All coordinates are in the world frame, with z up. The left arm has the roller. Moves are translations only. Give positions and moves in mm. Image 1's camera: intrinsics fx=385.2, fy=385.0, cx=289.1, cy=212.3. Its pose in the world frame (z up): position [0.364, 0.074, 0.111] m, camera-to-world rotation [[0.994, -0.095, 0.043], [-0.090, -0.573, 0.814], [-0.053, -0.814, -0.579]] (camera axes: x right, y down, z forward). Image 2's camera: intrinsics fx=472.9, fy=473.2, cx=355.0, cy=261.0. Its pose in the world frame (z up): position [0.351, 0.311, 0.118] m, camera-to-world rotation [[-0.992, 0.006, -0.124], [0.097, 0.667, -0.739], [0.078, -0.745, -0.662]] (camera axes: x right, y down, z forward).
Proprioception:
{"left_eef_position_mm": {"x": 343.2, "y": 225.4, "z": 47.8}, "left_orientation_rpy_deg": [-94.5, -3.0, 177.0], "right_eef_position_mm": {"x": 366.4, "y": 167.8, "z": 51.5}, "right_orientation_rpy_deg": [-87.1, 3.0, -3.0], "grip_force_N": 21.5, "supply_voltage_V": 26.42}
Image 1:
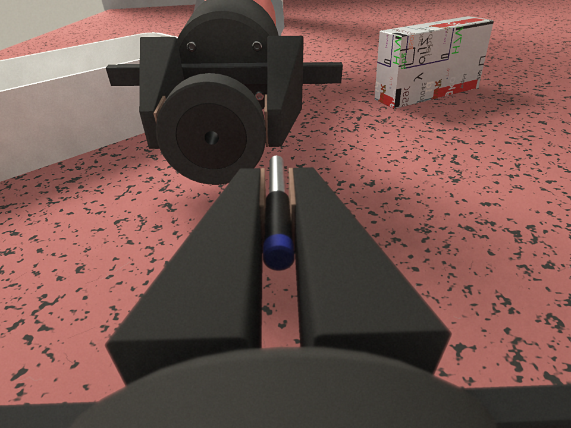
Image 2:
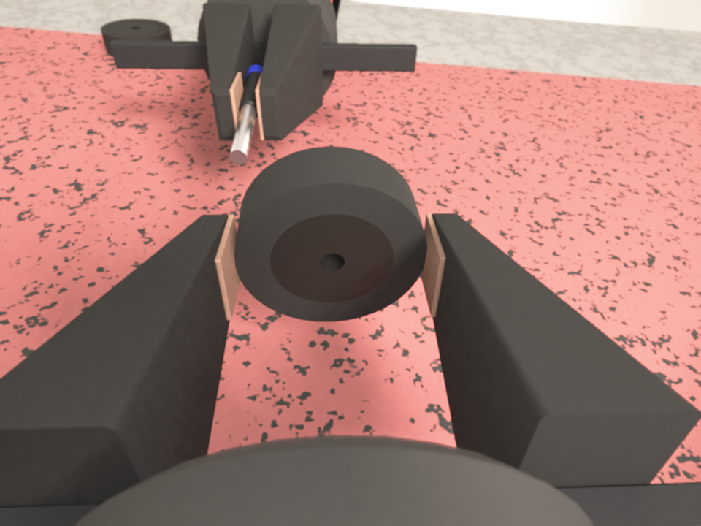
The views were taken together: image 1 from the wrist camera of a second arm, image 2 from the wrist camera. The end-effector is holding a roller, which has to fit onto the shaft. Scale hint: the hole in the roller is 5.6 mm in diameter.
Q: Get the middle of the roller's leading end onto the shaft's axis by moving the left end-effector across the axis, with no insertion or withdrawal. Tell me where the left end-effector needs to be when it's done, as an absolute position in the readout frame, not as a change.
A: {"x": 368.6, "y": 224.1, "z": 47.2}
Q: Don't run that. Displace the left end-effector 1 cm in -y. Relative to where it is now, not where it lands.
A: {"x": 0.0, "y": -10.0, "z": 0.0}
